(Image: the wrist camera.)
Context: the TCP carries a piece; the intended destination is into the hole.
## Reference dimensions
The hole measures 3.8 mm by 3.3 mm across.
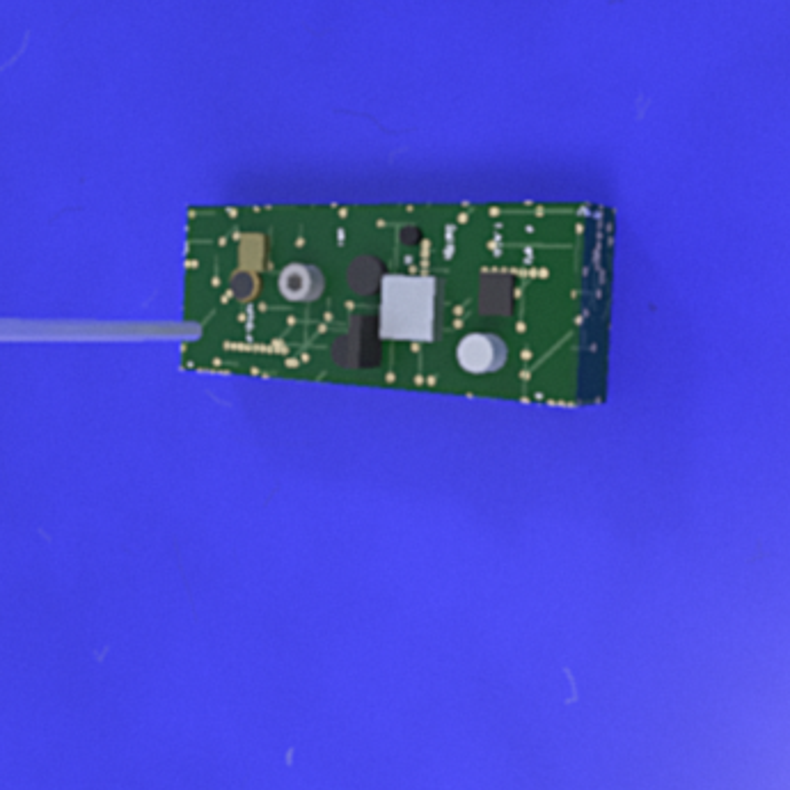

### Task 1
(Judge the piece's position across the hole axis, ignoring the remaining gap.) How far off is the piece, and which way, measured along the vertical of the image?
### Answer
9.2 mm toward the bottom
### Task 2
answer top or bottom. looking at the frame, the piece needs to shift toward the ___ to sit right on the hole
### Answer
top
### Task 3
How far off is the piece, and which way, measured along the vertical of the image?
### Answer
9.2 mm toward the bottom
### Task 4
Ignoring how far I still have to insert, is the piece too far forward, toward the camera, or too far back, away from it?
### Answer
It's too far back.
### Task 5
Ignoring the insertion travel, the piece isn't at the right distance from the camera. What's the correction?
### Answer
Bring it closer to the camera.
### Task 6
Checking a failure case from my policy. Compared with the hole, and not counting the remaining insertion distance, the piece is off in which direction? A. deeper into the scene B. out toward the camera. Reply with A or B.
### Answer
A
